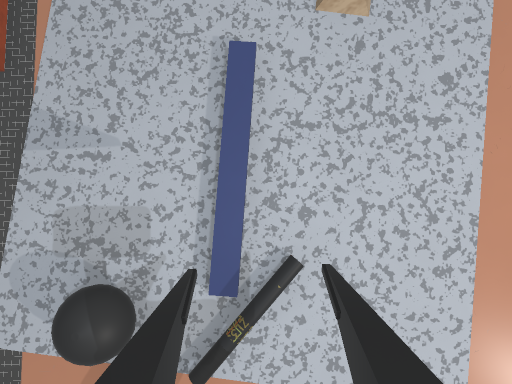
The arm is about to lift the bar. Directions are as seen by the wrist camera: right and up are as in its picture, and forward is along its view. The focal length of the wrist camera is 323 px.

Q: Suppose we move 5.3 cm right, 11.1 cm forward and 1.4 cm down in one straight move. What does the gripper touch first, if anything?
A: Nothing

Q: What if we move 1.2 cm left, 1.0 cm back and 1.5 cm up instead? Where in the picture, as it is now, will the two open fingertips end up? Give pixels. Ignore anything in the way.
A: [170, 247] and [302, 242]

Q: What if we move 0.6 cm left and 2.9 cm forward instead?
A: [196, 260] and [303, 256]

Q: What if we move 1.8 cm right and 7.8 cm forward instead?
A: [238, 246] and [323, 243]

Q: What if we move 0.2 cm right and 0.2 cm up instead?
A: [201, 268] and [325, 264]
